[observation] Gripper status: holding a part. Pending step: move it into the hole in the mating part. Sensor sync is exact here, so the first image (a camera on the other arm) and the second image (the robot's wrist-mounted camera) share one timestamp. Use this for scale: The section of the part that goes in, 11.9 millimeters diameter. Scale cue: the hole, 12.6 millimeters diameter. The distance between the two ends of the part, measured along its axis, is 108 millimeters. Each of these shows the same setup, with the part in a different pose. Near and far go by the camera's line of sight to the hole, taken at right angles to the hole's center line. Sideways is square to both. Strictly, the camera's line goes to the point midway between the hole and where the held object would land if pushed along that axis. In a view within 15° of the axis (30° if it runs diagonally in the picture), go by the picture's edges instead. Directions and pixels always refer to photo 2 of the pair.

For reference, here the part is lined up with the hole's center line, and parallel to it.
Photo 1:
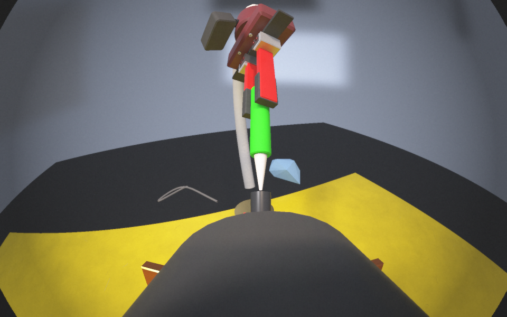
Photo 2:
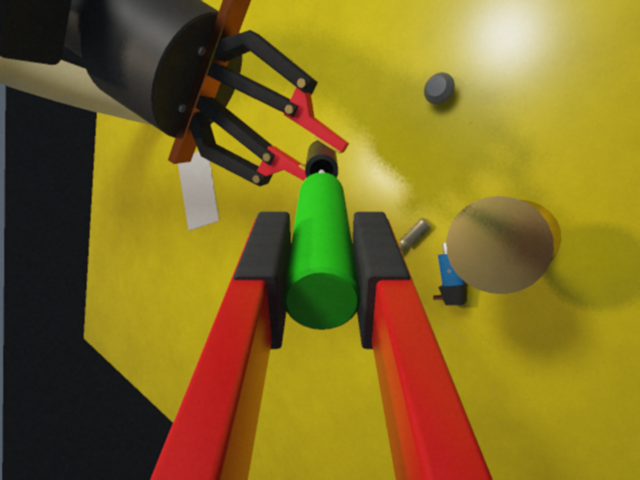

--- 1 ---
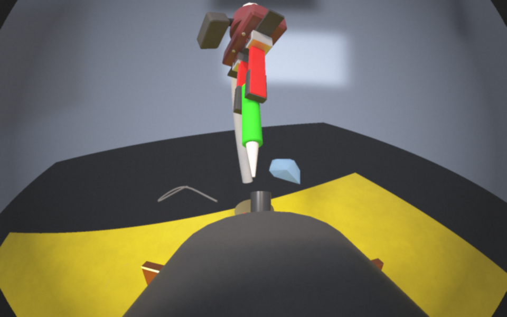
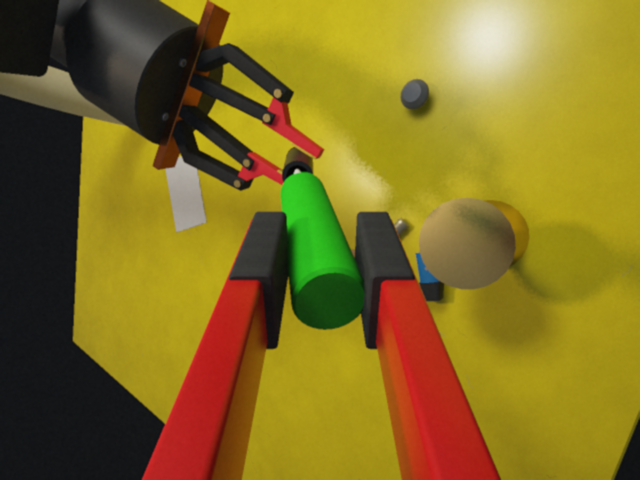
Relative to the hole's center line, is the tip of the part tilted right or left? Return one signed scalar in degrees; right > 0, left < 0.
-6
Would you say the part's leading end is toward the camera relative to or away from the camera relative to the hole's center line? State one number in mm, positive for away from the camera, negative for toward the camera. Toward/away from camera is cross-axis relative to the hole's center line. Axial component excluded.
-6.7

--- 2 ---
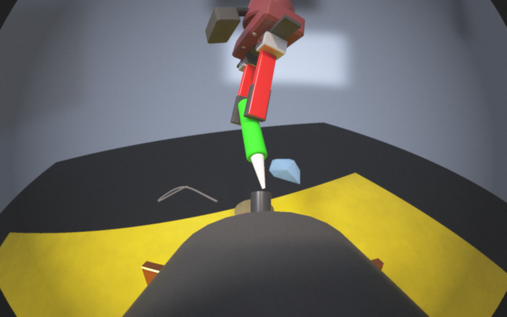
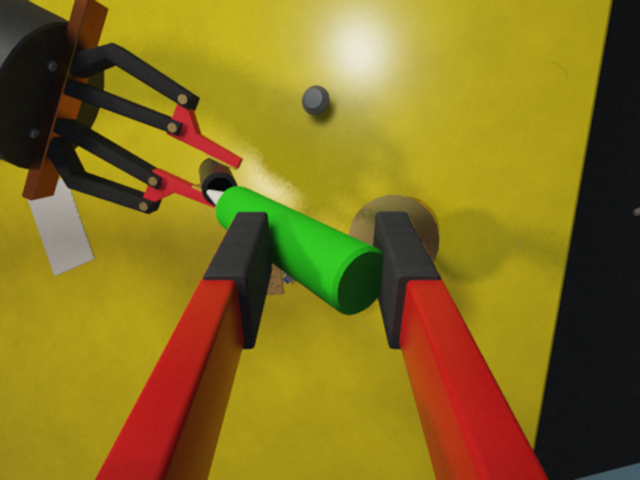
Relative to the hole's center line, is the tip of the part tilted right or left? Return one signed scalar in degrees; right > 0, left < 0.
-17
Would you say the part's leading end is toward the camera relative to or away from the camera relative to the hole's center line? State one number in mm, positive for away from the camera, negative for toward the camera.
-0.8

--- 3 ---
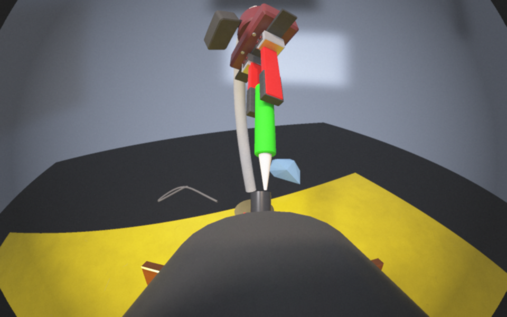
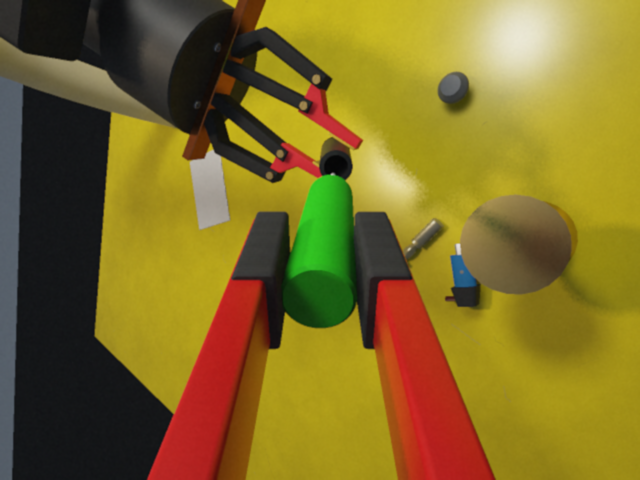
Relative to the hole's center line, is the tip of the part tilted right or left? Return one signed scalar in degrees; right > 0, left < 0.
2
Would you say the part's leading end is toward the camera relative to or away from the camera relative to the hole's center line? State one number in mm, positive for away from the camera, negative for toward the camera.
3.7

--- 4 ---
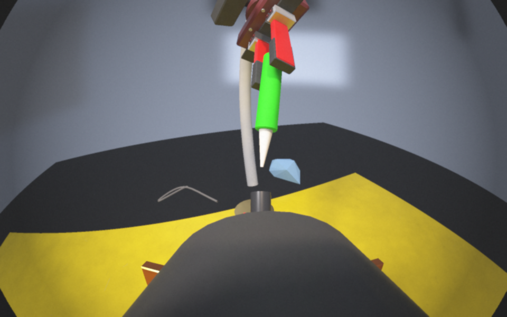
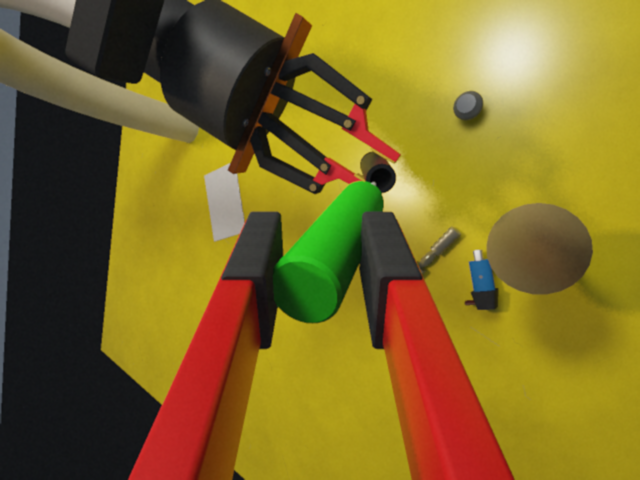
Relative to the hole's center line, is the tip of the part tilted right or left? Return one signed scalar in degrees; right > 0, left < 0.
14
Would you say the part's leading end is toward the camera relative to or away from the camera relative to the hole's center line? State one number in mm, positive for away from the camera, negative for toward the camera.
-6.0

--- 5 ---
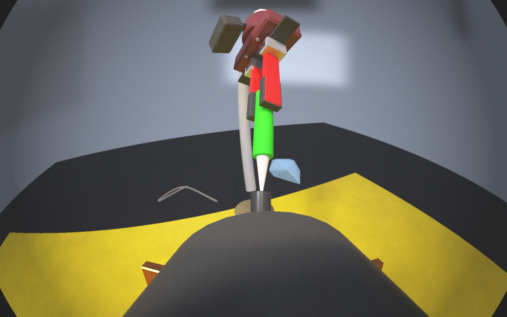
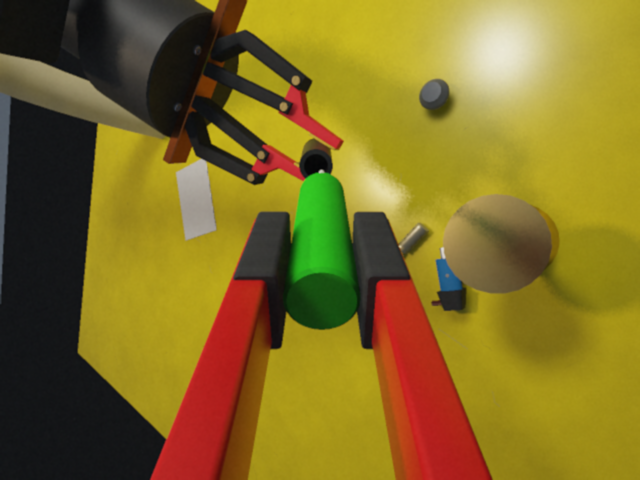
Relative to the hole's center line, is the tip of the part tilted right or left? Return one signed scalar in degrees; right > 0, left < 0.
0
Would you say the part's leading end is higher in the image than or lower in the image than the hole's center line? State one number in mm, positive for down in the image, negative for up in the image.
2.6
